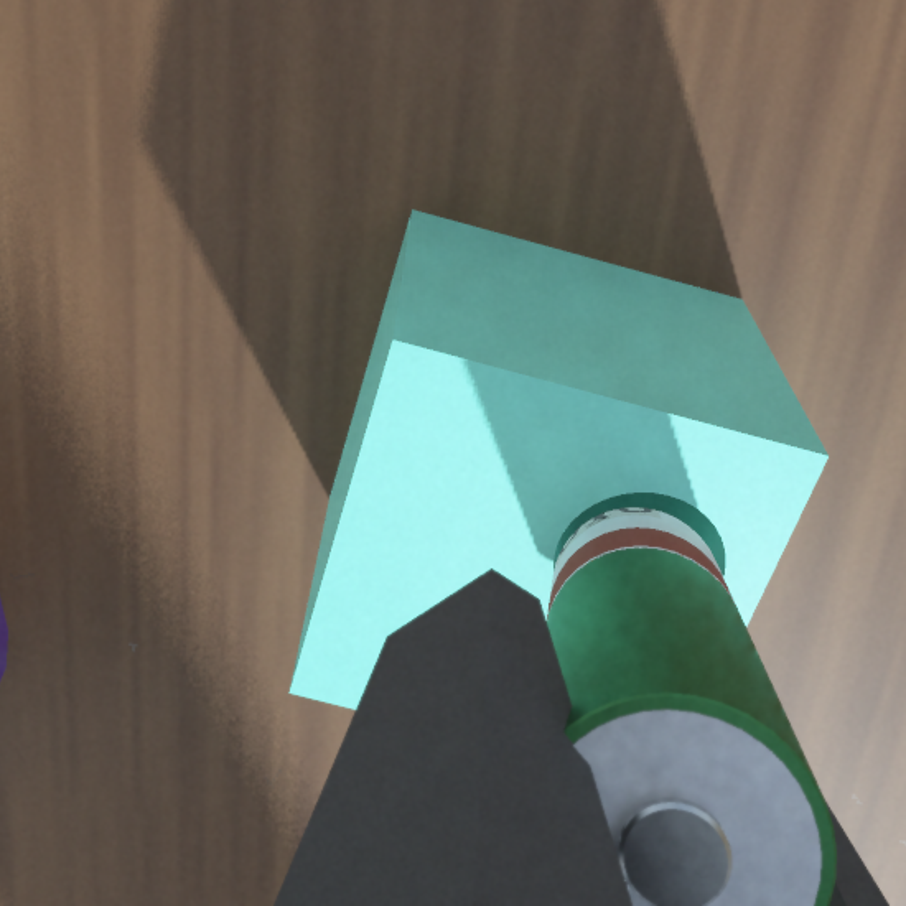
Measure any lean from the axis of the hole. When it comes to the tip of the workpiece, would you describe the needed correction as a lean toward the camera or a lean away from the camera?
Toward
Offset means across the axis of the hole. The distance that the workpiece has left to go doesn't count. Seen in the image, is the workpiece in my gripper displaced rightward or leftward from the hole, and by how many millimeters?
Leftward, 1.0 mm
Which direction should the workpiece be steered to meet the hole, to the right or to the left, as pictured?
It should be steered to the right.
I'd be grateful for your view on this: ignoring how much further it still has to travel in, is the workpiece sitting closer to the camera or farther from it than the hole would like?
farther
